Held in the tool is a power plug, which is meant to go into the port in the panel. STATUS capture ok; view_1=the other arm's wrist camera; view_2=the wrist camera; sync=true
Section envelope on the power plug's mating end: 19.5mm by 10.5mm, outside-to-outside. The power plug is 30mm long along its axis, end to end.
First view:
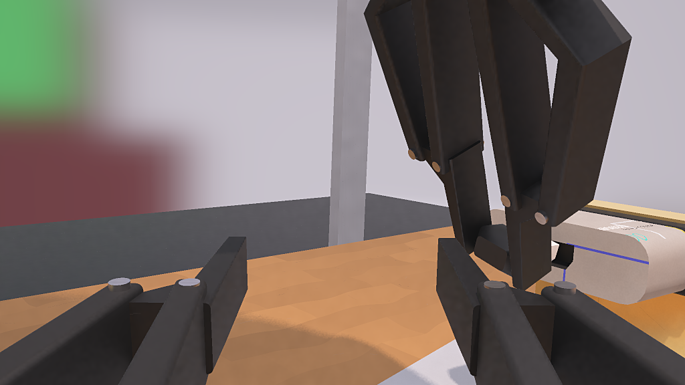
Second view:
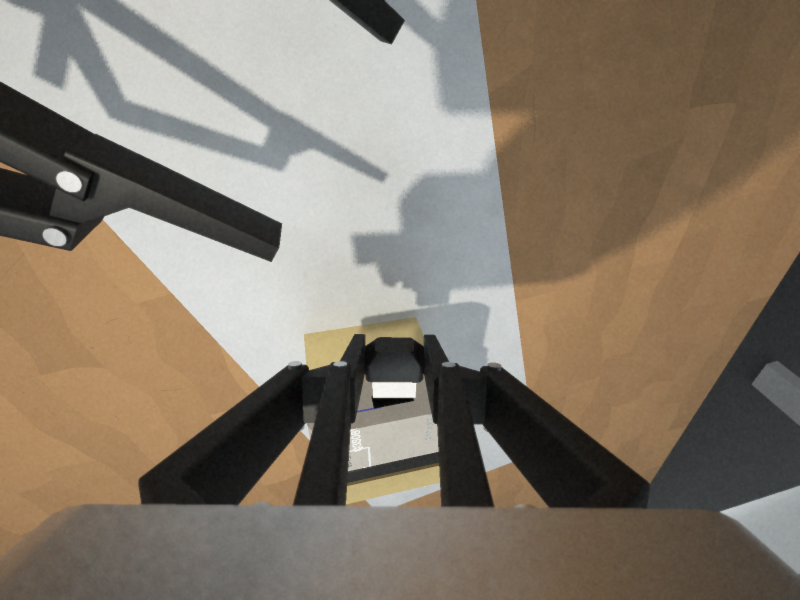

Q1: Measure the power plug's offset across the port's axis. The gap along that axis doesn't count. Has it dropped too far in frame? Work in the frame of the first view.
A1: No
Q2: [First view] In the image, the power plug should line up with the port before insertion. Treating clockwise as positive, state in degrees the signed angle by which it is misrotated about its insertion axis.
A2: +13°
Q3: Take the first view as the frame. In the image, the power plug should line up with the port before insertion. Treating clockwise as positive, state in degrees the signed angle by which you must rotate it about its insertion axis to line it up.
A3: -13°
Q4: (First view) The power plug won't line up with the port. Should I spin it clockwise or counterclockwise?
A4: Spin it 13° counterclockwise.
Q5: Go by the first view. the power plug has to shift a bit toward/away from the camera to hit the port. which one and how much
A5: away, 1 mm
